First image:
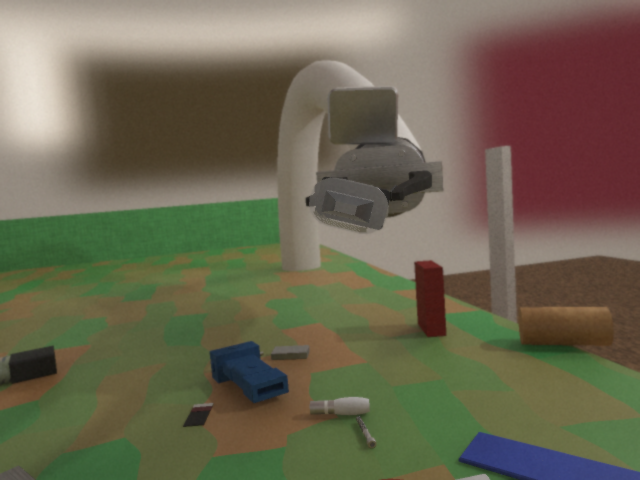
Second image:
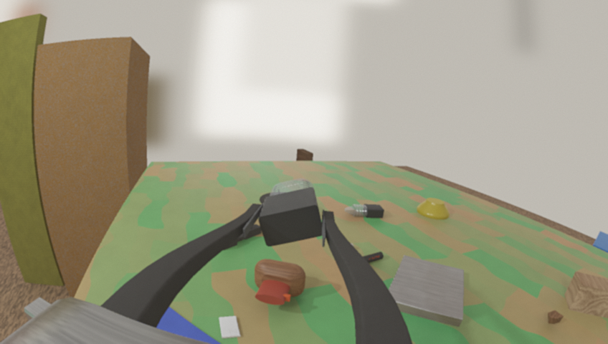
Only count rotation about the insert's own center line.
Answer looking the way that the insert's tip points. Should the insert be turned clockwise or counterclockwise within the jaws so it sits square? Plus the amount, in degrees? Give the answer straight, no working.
Clockwise, 17°

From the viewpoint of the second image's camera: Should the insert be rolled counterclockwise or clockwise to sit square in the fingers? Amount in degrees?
Clockwise, 17°

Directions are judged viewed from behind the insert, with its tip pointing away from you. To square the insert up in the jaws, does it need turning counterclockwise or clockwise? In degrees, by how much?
Clockwise, 17°

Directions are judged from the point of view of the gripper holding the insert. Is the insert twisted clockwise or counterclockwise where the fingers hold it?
Counterclockwise
